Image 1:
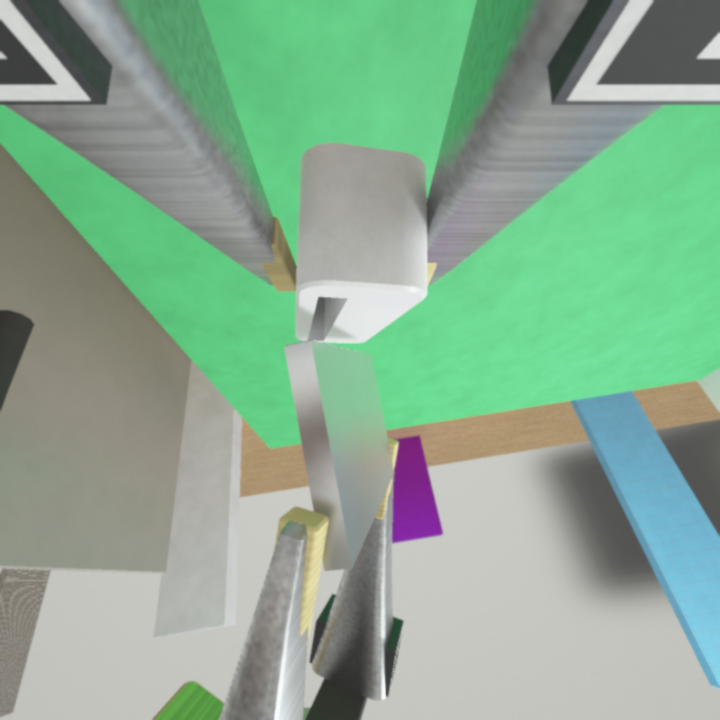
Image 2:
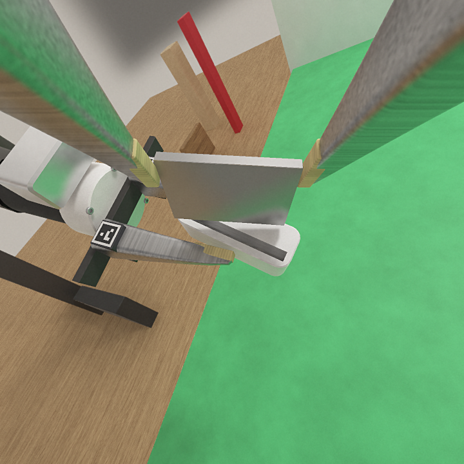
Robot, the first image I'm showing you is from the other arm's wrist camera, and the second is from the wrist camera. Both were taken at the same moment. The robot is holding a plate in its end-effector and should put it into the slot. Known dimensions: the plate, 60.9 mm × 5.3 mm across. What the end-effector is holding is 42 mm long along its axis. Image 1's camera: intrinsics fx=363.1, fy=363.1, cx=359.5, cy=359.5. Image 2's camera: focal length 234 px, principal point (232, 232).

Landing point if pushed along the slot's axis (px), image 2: (230, 223)
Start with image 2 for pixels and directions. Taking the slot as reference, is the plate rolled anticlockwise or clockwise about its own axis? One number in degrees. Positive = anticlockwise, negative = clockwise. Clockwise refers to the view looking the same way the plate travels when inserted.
23
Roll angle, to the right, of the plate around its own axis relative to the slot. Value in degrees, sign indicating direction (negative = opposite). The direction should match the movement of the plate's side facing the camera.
23
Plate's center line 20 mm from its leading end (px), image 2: (228, 194)
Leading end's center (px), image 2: (229, 218)
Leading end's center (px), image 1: (340, 351)
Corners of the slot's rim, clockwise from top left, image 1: (318, 296), (348, 298), (323, 341), (307, 340)
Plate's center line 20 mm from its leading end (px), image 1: (354, 425)
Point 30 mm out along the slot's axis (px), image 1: (318, 432)
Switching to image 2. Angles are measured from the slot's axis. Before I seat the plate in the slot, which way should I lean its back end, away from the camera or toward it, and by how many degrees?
Toward the camera, by 10 degrees.
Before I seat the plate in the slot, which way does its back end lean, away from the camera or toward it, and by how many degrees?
Away from the camera, by 10 degrees.
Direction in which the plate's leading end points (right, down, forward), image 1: [-0.19, -0.98, 0.07]
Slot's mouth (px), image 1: (321, 325)
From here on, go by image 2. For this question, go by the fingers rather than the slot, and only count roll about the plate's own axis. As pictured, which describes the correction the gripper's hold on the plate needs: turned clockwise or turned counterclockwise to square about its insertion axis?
It needs to be turned counterclockwise.
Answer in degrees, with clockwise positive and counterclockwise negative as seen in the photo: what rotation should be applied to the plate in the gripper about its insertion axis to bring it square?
-4°
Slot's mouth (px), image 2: (235, 234)
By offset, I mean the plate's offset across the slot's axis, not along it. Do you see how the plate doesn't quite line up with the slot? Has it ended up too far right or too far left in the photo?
It's ended up too far left.
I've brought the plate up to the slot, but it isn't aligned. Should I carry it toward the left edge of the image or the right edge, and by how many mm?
The right edge, 1.4 mm
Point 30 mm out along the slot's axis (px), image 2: (230, 211)
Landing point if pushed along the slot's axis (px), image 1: (341, 322)
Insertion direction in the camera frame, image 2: [0.09, 0.35, 0.93]
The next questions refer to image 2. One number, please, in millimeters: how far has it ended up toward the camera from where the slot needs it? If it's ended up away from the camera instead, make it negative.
-7.3 mm
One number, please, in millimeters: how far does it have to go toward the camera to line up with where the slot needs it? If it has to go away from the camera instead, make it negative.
+7.3 mm
